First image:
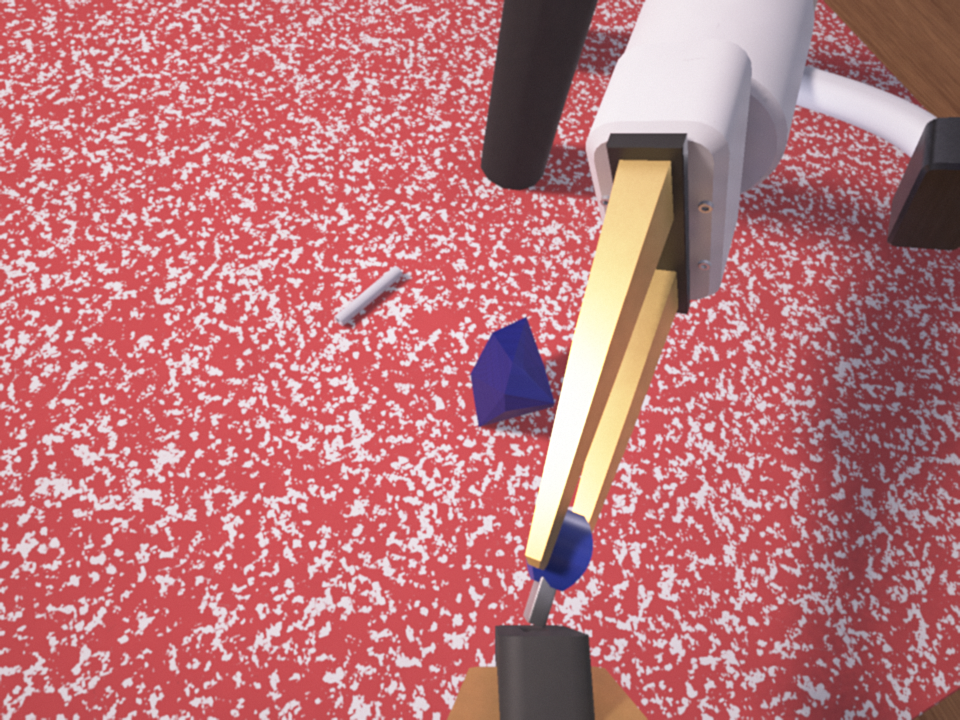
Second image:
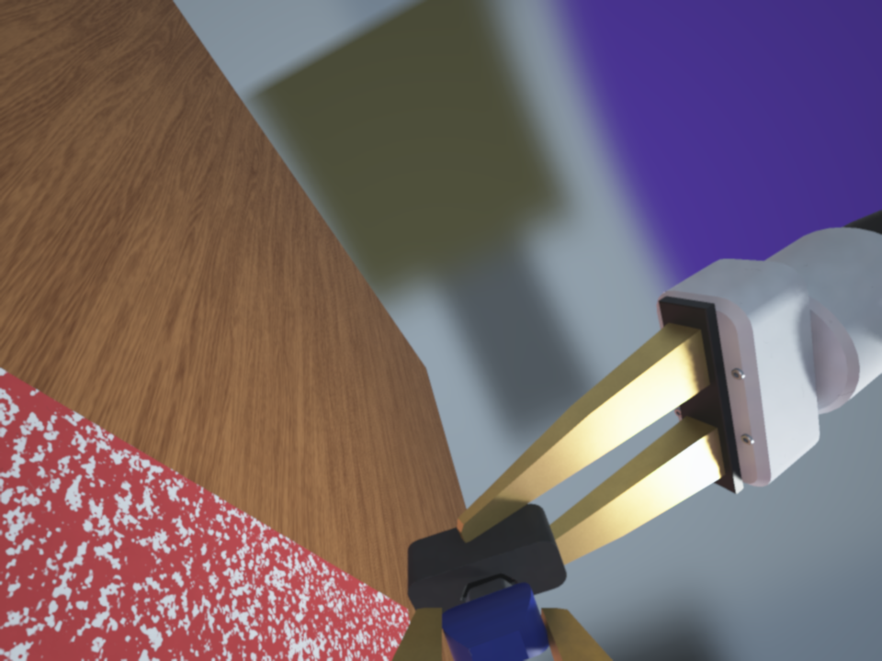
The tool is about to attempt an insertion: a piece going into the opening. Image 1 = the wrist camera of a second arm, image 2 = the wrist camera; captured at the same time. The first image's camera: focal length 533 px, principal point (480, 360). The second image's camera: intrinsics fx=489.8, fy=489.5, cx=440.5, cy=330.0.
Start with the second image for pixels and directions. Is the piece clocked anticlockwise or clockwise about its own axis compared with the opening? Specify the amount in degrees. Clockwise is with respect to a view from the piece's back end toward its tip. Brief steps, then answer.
Across its tip, its midline runs from (464, 599) to (511, 581)
Matched to the opening, that would run from (464, 599) to (511, 581)
So it's rolled about 0°
Answer: 0°
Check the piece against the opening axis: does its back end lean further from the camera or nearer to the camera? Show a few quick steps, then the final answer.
If it were straight, the piece would be seen about 49° from end-on
It's seen about 28° from end-on
Its back end leans 49 - 28 = 21° nearer to the camera, so its tip points further from the camera
Answer: Nearer
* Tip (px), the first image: (533, 622)
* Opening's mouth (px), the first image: (534, 629)
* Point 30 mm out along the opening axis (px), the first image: (530, 524)
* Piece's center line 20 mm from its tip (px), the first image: (554, 555)
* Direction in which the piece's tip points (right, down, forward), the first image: [-0.35, 0.88, -0.32]
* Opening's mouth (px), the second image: (487, 586)
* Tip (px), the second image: (487, 590)
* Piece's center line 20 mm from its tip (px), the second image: (493, 624)
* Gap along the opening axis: 1.9 mm
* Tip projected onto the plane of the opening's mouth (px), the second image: (487, 586)
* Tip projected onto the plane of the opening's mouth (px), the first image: (534, 629)
